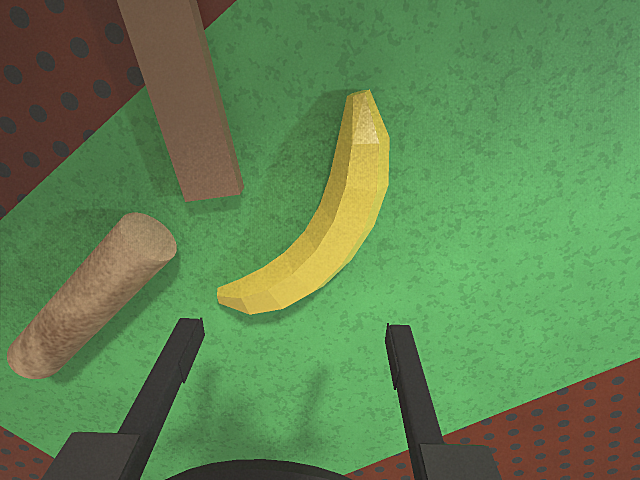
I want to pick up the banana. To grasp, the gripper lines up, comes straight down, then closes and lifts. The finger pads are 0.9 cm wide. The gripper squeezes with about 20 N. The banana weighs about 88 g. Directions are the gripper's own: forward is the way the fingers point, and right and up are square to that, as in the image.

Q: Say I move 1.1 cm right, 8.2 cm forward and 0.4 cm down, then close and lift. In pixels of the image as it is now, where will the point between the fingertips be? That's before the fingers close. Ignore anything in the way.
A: (325, 242)

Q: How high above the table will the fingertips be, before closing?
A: 1.2 cm

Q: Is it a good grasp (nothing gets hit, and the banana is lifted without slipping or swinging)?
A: Yes

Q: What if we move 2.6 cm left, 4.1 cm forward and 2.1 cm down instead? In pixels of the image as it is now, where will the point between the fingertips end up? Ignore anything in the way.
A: (250, 305)

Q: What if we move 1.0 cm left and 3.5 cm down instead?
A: (271, 390)

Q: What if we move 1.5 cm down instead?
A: (294, 356)

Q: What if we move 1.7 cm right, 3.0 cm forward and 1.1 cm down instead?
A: (334, 306)

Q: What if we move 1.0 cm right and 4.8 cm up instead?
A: (321, 219)

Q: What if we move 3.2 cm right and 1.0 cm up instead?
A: (378, 311)

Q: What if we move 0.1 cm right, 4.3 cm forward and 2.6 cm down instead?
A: (303, 311)
